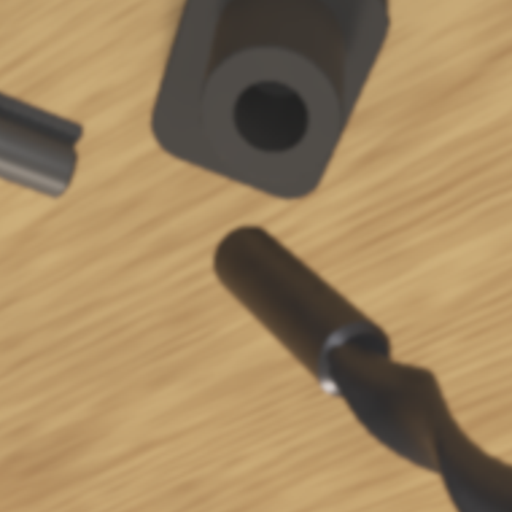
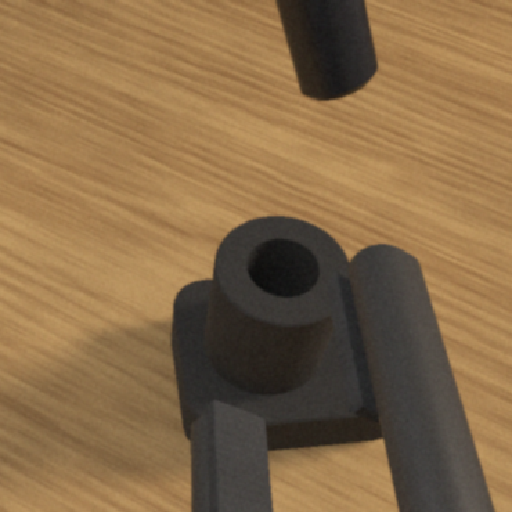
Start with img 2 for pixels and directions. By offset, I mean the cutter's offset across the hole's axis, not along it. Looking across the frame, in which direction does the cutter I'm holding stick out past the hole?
To the right.
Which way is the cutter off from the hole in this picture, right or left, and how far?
Right, 1.3 mm
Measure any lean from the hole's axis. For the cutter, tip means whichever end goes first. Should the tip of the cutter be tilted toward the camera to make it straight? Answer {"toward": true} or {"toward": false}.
{"toward": false}
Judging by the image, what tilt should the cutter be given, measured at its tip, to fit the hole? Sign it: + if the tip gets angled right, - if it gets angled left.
-28°
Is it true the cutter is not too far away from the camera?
Yes
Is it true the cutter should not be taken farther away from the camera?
No
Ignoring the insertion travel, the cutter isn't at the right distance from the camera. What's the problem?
It's too close to the camera.
